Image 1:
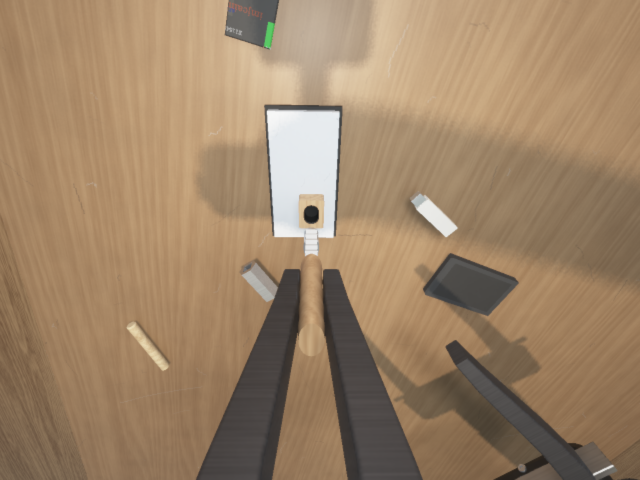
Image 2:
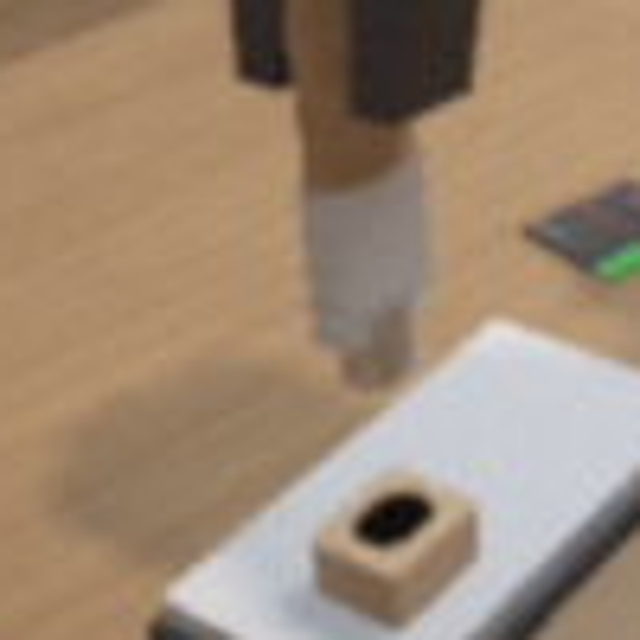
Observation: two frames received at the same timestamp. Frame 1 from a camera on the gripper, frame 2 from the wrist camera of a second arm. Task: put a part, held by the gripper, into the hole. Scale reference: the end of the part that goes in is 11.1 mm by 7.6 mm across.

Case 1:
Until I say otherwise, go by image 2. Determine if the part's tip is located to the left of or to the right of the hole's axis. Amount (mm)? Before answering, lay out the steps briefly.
Tip at (379,369), hole at (393,518)
Gap along the axis ≈ 24.2 mm
Pushed straight in, it lands at (393,519)
Its miss has a component of 0.4 px to the left
Scale that way ≈ 7.61 px/mm
Offset = 0.4 / 7.61 = 0.1 mm
Final answer: 0.1 mm left

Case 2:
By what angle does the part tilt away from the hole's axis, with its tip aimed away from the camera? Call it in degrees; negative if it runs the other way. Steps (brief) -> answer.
If it were straight, the part would be seen about 54° from end-on
It's seen about 54° from end-on
Its tail end leans 54 - 54 = 0°
Final answer: 0

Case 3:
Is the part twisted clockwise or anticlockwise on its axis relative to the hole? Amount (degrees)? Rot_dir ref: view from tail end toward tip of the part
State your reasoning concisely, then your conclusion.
Across its tip, its midline runs from (357,360) to (402,379)
Matched to the hole, that would run from (357,360) to (402,379)
So it's rolled about 0°
Final answer: 0 degrees

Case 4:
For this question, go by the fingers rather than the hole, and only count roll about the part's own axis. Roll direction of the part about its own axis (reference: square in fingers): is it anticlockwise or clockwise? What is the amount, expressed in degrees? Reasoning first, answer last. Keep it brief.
Across its tip, its midline runs from (357,360) to (402,379)
Square in the fingers, that would run from (357,360) to (402,379)
So it's rolled about 0°
Final answer: 0 degrees

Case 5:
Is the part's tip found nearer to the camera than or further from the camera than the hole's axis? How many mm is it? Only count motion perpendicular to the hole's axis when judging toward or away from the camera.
0.1 mm nearer
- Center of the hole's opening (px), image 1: (311,214)
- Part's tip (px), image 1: (311,235)
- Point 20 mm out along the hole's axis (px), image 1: (311,231)
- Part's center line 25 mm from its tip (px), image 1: (311,263)
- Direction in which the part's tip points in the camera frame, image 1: [-0.02, -0.53, 0.85]
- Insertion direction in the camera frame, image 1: [-0.02, -0.52, 0.85]
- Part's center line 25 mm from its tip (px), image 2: (363,197)
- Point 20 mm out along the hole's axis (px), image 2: (382,396)
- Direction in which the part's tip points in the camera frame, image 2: [0.09, 0.83, 0.55]
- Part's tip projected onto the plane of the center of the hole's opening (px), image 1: (311,214)
